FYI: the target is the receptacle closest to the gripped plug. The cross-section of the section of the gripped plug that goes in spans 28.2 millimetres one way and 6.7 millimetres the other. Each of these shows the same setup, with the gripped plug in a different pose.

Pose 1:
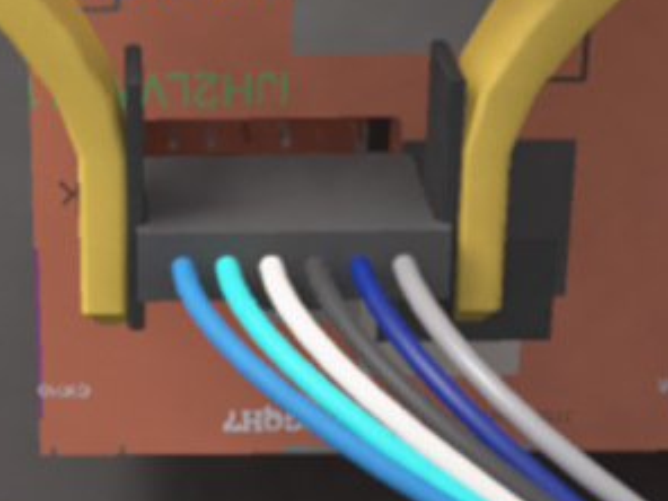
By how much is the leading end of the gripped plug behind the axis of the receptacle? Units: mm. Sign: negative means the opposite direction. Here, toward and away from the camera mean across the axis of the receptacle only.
0
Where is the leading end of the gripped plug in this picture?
(276, 183)
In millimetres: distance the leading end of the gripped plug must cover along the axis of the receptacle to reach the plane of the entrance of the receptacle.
10 mm

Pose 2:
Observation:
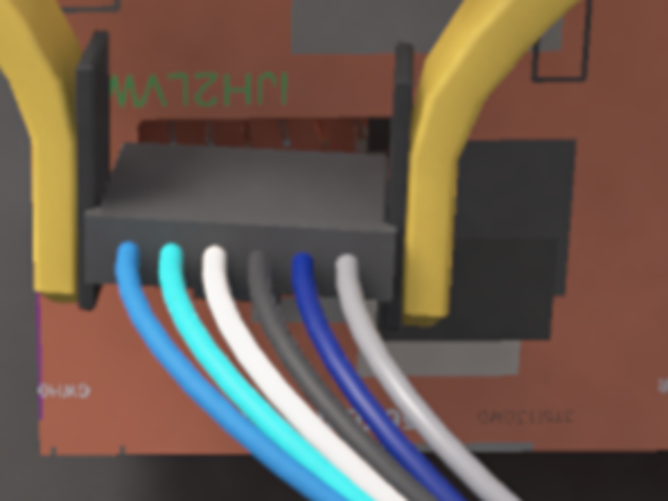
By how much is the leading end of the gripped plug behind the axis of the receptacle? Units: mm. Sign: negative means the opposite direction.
-1
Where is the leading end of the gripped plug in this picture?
(253, 176)
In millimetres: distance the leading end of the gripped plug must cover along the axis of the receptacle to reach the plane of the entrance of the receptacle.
8 mm

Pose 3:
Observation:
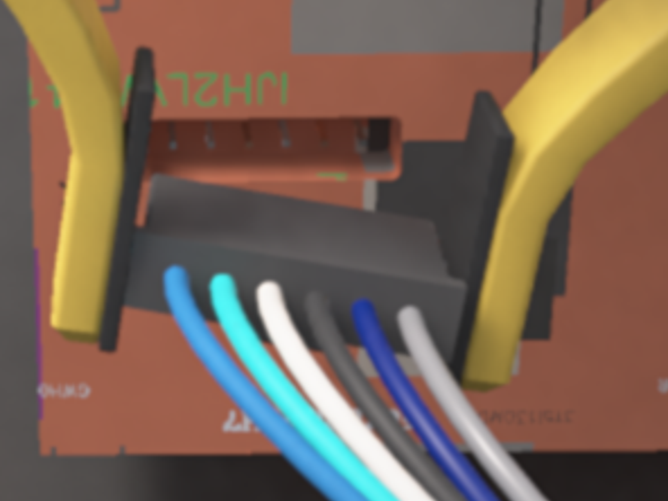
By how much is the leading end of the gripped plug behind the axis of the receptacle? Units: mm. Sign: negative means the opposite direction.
0
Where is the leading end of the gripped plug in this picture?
(286, 227)
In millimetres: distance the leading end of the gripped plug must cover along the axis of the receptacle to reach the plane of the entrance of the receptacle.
22 mm

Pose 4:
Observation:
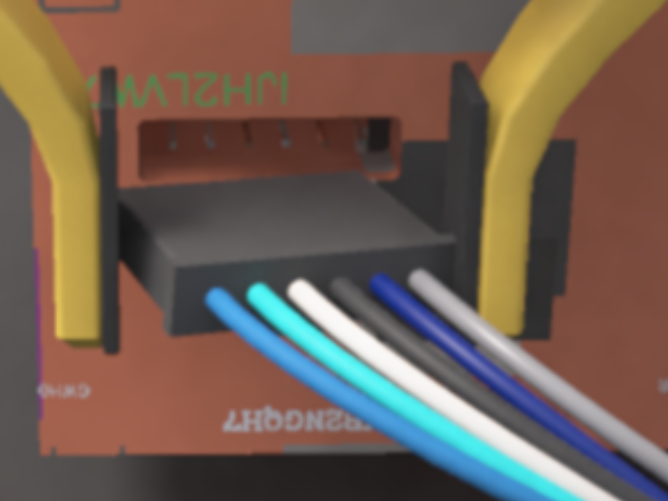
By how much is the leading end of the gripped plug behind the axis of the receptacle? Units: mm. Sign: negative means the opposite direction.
1
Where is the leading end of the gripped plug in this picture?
(235, 207)
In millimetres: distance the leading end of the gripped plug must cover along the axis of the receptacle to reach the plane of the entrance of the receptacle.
13 mm

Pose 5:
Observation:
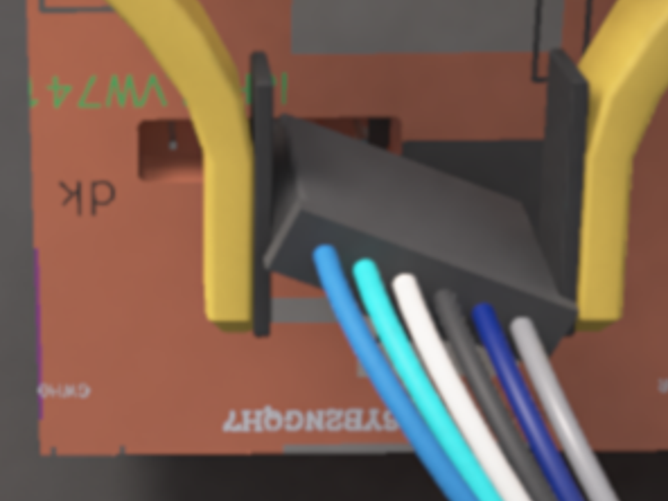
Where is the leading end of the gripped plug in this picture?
(388, 182)
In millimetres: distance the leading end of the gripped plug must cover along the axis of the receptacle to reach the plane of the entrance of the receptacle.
12 mm

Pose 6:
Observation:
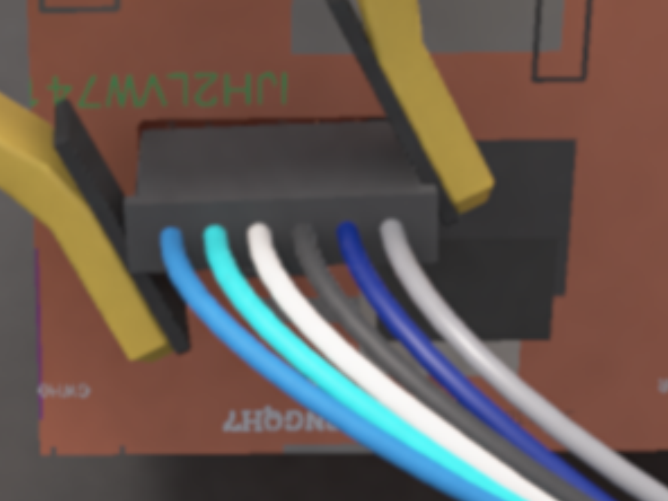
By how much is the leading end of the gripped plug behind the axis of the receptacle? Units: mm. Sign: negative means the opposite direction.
-2
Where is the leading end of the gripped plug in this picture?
(275, 153)
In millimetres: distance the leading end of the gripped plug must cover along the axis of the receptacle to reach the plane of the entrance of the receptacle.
8 mm

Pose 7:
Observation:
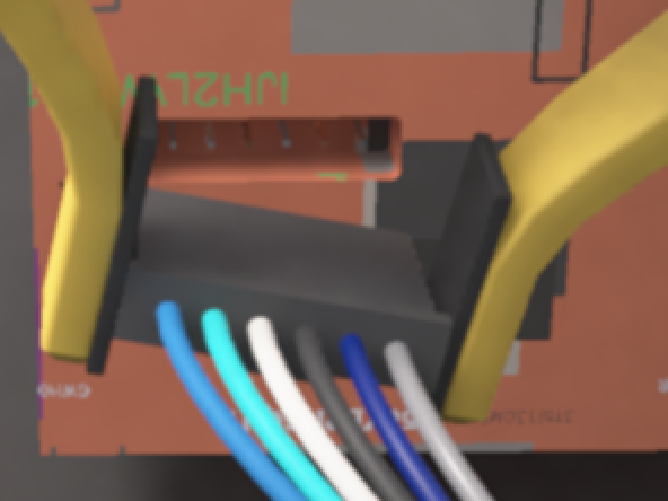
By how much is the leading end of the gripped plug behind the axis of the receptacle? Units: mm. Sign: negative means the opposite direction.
1
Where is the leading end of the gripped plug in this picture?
(265, 238)
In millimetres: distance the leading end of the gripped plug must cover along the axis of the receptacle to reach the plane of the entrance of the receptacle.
21 mm

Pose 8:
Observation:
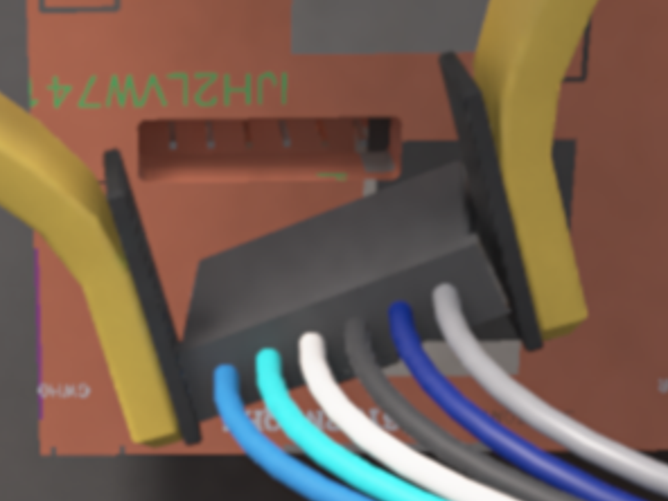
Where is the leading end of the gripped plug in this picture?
(339, 238)
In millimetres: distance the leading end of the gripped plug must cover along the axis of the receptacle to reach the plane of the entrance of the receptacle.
24 mm
